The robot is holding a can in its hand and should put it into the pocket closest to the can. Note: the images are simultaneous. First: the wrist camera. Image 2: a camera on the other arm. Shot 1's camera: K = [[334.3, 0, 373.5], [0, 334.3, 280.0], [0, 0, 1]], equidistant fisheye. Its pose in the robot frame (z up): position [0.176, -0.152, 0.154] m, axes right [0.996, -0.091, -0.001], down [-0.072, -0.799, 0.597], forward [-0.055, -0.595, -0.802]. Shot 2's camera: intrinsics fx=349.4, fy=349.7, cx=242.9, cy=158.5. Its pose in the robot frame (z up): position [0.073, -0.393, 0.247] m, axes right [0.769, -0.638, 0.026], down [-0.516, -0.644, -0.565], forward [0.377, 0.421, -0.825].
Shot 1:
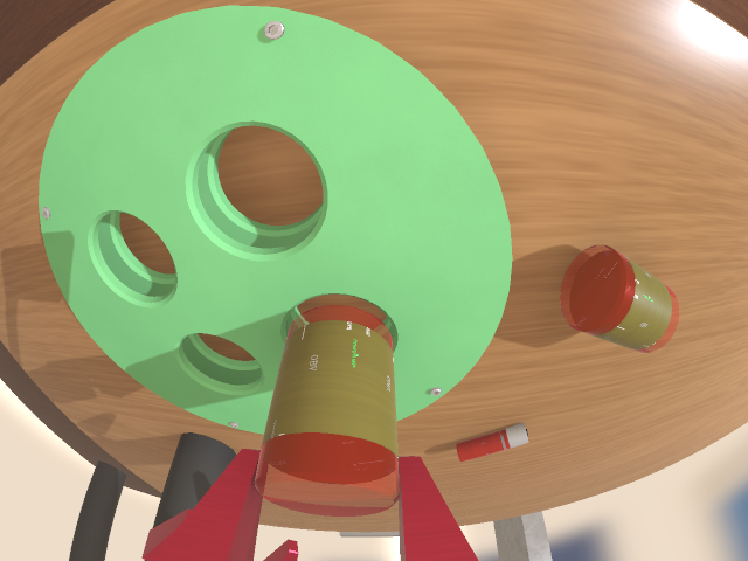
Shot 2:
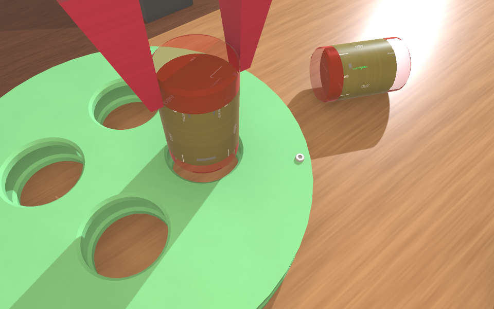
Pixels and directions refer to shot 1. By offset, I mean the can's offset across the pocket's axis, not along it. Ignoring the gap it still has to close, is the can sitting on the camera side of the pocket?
Yes
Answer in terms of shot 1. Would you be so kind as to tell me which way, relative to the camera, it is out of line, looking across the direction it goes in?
Toward the camera
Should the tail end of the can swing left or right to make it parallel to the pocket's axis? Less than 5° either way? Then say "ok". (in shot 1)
ok
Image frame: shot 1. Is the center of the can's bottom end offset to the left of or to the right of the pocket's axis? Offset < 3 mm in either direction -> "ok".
ok
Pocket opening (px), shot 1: (338, 339)
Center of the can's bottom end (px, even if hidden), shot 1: (340, 341)
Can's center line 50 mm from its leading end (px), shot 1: (331, 438)
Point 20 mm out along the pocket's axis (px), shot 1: (335, 372)
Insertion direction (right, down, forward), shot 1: [0.00, -0.60, 0.80]
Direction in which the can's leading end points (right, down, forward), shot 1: [0.00, -0.60, 0.80]
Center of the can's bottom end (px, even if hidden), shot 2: (203, 145)
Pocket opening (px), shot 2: (203, 149)
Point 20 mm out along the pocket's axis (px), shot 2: (201, 131)
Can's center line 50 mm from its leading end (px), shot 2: (198, 94)
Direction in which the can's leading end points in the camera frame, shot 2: [-0.03, 0.57, 0.82]
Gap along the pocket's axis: 2 mm
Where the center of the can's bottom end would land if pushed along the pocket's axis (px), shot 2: (204, 147)
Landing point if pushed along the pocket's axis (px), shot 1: (340, 337)
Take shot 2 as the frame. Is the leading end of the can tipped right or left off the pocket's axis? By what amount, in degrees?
0.0°
